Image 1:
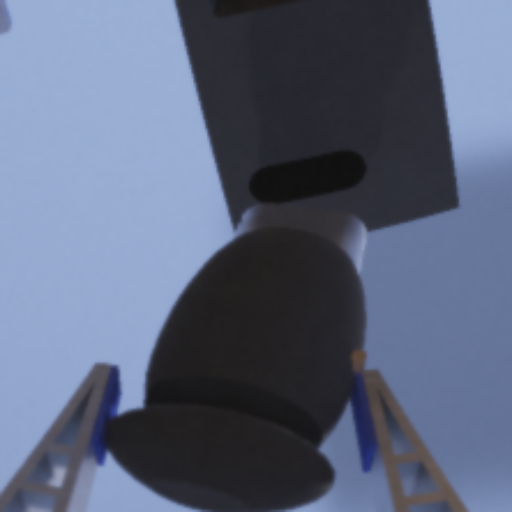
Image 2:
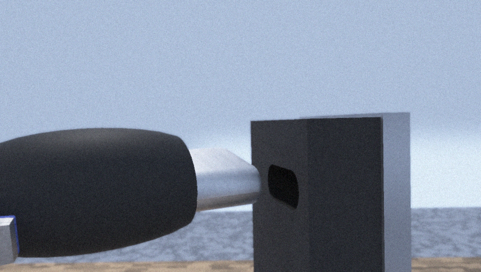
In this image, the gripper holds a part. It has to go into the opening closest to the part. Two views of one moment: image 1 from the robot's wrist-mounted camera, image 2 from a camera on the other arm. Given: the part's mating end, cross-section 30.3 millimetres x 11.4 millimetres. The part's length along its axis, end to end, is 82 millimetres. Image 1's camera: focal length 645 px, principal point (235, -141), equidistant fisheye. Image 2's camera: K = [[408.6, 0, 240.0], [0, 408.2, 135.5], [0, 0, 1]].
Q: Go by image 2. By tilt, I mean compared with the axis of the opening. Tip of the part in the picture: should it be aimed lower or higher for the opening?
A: lower
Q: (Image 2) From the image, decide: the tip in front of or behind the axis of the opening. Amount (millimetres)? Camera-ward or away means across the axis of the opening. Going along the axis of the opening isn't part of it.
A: In front, 3.6 mm
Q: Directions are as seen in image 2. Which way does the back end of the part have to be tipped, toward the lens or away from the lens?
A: Away from the lens
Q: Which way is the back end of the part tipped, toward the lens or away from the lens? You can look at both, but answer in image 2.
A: Toward the lens
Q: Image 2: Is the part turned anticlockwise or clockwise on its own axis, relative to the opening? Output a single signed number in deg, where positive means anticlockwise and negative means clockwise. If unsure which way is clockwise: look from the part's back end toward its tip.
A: -13.5
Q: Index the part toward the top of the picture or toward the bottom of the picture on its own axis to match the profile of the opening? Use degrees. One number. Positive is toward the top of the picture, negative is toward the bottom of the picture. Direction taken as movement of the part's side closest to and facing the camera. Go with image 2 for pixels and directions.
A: +13.5
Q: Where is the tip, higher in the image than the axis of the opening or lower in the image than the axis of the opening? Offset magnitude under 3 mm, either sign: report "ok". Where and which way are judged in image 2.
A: Higher
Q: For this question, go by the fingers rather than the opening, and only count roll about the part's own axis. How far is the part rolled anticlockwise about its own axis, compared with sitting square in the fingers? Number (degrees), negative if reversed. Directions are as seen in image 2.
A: +0.4
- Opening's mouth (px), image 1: (307, 178)
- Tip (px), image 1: (304, 225)
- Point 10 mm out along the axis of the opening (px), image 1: (311, 196)
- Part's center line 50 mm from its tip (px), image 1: (253, 366)
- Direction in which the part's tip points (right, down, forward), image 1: [0.27, -0.04, 0.96]
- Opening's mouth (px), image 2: (281, 185)
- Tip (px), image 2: (238, 173)
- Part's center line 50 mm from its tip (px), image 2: (65, 191)
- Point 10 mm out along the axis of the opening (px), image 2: (252, 187)
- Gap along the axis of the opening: 15.1 mm
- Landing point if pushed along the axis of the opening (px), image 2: (284, 171)
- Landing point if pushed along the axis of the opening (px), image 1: (300, 196)
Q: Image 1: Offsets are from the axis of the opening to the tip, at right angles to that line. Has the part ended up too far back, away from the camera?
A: Yes
